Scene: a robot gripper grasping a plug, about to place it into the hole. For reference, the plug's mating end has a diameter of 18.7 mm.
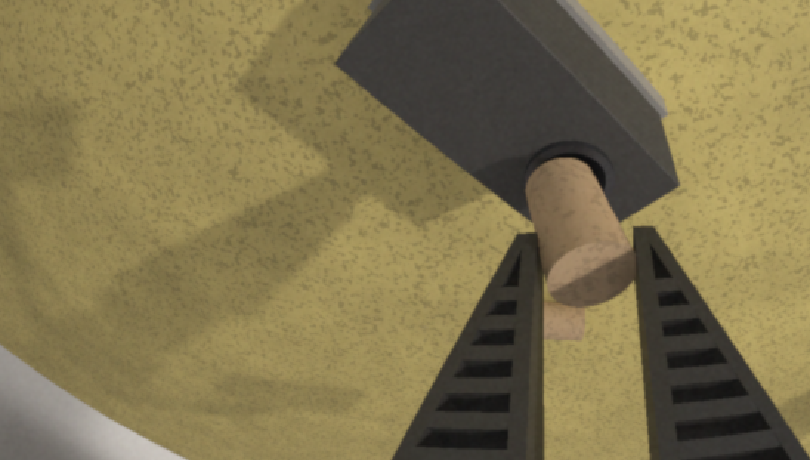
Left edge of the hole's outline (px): (533, 183)
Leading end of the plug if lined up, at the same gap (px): (570, 199)
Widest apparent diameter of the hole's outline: 73 px
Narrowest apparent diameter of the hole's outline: 55 px
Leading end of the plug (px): (560, 187)
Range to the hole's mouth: 13.9 cm

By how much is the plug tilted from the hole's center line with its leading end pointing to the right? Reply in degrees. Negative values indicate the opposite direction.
-12
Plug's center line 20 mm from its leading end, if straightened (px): (561, 246)

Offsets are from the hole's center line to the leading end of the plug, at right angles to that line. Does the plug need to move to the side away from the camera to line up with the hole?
Yes

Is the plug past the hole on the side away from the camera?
No
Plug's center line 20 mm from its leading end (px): (580, 241)
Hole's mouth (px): (569, 181)
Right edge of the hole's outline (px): (606, 180)

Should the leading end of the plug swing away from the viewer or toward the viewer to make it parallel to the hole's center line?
Toward

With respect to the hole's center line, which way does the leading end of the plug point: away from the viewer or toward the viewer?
Away
